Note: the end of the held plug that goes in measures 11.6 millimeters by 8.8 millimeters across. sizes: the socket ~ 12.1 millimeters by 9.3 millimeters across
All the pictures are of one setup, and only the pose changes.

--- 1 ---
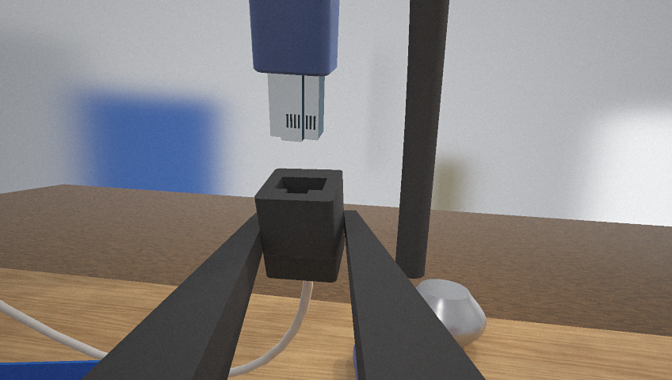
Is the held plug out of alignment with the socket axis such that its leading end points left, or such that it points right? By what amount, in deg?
left, 4.1 deg

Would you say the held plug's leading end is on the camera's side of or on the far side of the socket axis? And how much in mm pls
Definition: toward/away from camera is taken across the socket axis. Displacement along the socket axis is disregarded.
far side, 2.6 mm

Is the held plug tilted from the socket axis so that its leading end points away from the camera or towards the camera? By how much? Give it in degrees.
away, 1.0 deg

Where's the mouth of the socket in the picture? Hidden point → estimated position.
(301, 183)

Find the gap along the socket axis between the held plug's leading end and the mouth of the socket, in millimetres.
11.9 mm

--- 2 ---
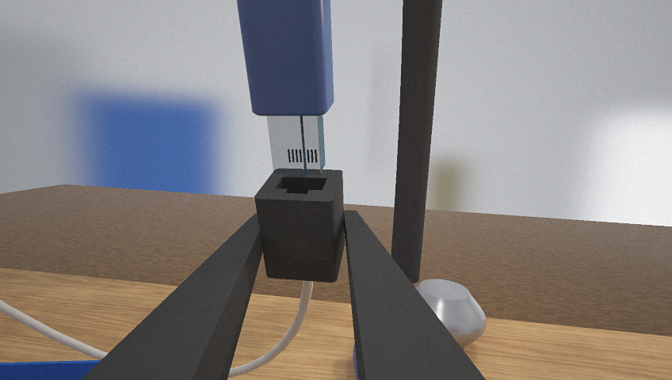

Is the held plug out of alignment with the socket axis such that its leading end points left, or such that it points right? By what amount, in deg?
0.0 deg

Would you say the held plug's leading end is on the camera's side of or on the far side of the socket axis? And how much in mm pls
0.0 mm

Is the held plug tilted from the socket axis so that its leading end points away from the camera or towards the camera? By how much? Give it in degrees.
0.0 deg

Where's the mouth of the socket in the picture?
(301, 183)

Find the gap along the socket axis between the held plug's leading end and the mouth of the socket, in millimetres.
3.8 mm
